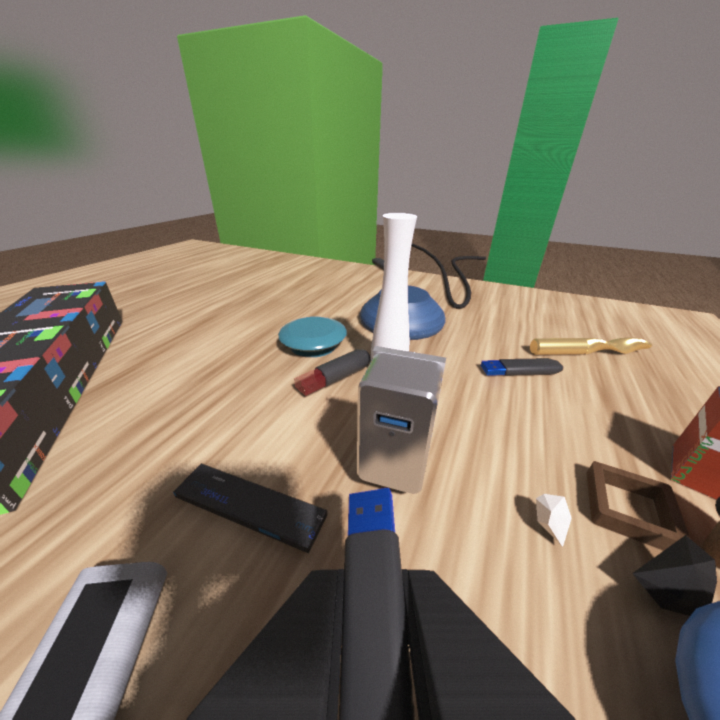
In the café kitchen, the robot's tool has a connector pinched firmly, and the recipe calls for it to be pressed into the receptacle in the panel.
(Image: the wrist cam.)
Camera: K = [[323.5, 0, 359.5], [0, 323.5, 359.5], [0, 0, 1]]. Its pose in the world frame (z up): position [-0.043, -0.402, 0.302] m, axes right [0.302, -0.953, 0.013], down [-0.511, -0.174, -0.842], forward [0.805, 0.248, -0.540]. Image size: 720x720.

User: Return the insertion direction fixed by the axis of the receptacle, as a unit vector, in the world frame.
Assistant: [1.00, 0.00, 0.00]

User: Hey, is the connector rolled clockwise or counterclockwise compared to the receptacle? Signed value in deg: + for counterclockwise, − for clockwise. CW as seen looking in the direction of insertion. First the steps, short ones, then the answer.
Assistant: Across its tip, its midline runs from (350, 497) to (390, 491)
Matched to the receptacle, that would run from (349, 494) to (391, 494)
So it's rolled about 16° counterclockwise
Answer: 16

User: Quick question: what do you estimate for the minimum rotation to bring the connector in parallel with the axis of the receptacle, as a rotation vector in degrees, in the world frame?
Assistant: [0, 5, -18]

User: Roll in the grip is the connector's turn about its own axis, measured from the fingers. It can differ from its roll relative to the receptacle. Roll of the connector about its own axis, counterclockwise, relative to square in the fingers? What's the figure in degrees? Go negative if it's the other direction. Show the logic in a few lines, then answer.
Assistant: Across its tip, its midline runs from (350, 497) to (390, 491)
Square in the fingers, that would run from (349, 494) to (391, 494)
So it's rolled about 16° counterclockwise
Answer: 16

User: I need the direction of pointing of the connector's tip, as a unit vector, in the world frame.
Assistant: [0.95, 0.30, 0.08]

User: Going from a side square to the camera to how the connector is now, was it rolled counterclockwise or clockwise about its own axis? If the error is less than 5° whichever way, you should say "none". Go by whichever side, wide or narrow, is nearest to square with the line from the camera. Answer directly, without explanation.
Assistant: counterclockwise

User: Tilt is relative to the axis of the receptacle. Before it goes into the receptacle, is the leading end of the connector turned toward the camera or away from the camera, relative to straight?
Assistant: toward

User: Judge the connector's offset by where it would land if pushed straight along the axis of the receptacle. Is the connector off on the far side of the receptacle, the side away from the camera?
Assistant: Yes

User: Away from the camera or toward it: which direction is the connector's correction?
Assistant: Toward the camera.

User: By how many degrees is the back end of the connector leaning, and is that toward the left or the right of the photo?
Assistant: 18°, toward the right.

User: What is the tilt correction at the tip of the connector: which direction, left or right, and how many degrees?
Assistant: Right, 18°
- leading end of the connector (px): (370, 494)
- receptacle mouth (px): (393, 422)
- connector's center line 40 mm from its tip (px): (376, 689)
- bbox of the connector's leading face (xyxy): [348, 486, 392, 501]
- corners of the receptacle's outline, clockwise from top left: (376, 413), (411, 421), (410, 431), (375, 423)
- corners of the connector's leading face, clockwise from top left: (348, 493), (389, 486), (392, 495), (352, 501)
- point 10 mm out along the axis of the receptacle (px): (386, 443)
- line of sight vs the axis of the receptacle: 44°

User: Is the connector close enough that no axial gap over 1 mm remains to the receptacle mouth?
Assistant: no
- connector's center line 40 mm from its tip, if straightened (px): (312, 671)
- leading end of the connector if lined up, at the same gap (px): (372, 485)
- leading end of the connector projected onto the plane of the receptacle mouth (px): (391, 430)
